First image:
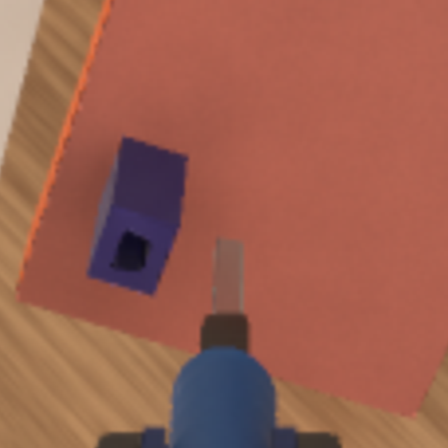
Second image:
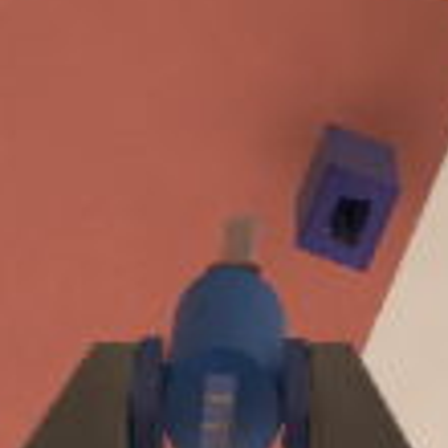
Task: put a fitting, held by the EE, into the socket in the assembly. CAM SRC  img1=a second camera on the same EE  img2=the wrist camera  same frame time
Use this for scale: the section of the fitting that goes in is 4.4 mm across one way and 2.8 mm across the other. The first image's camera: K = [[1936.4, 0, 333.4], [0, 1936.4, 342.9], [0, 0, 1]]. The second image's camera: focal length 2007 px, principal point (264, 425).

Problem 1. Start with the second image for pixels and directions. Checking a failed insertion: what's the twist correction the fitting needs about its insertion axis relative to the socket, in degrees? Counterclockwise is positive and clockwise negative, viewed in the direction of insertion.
-20°
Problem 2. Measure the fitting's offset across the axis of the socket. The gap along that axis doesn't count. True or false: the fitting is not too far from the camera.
False
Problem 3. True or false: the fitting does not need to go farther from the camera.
True
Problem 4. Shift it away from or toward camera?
Toward
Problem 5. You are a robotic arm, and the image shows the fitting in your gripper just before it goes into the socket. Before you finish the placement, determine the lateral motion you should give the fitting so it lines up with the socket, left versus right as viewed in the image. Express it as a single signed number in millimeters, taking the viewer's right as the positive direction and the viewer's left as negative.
+10 mm
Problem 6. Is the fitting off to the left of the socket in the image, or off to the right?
It's off to the left.
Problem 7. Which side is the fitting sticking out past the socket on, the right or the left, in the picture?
left
